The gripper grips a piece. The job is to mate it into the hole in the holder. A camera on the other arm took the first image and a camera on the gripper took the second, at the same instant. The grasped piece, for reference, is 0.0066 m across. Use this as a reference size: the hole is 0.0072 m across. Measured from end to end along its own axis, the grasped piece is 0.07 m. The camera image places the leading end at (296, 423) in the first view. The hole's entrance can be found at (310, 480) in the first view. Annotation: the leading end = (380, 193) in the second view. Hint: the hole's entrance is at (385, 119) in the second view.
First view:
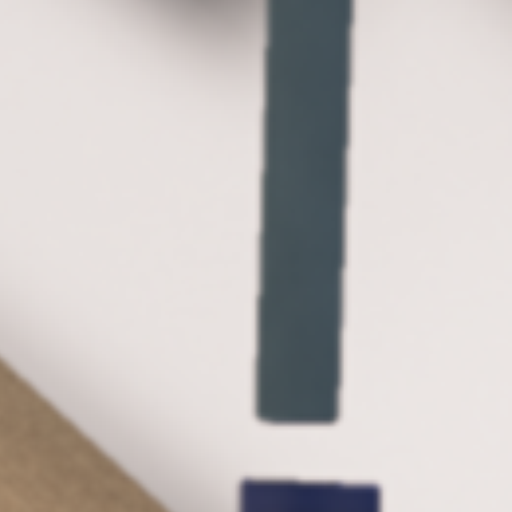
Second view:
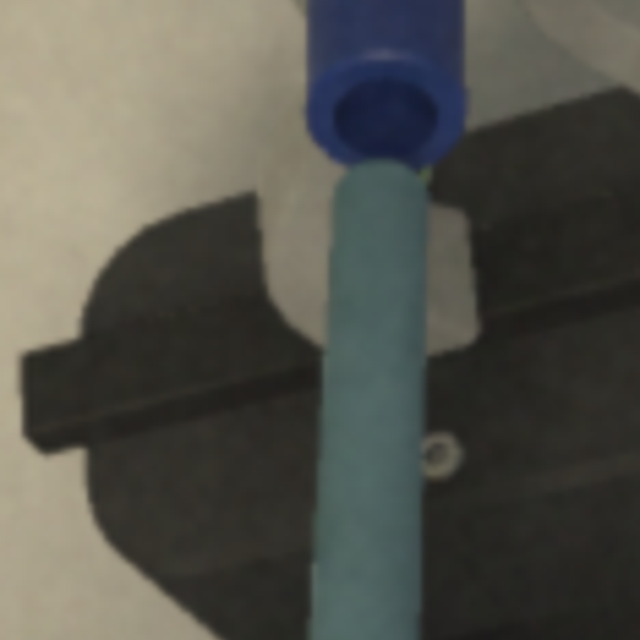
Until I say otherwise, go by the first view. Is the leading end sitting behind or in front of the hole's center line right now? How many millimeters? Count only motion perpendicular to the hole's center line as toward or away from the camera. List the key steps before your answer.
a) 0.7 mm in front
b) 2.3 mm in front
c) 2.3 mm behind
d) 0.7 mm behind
The first view: leading end at (296, 423), hole at (310, 480)
The second view: leading end at (380, 193), hole at (385, 119)
Let g be the gap along the axis, d the offset away from the first view's camera, and s the offset to the right in the first view
s ≈ -1.3 mm
In the first view it looks 4.2 mm out along the axis: 1.0 g + 0.01 d = 4.2
In the second view it looks 4.8 mm out along the axis: 0.68 g - 0.69 d - 0.26 s = 4.8
Solving: g = 4.2 mm, d = -2.3 mm
Final answer: b

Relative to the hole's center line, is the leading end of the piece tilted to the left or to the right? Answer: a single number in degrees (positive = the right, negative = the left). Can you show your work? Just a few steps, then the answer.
Leading end at (296, 423)
20 mm back along its center line: (305, 156)
If it were straight, that would be at (308, 154)
The difference has a component of 3.1 px to the left
At about 13.38 px/mm, that's 3.1 / 13.38 = 0.2 mm
Its back end leans asin(0.2 / 20) = 1° that way, so its leading end points to the right
Final answer: 1

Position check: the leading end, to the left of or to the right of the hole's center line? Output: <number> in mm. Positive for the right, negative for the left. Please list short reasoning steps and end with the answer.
Leading end at (296, 423), hole at (310, 480)
Gap along the axis ≈ 4.2 mm
Pushed straight in, it lands at (294, 479)
Its miss has a component of 16.7 px to the left
Scale that way ≈ 13.15 px/mm
Offset = 16.7 / 13.15 = 1.3 mm
Final answer: -1.3
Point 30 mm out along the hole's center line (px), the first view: (328, 84)
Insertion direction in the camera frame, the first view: [-0.04, 1.00, 0.05]
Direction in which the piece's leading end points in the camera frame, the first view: [-0.03, 1.00, 0.01]
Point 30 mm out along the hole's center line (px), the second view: (385, 464)
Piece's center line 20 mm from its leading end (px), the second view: (372, 414)
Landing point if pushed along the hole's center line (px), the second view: (380, 149)
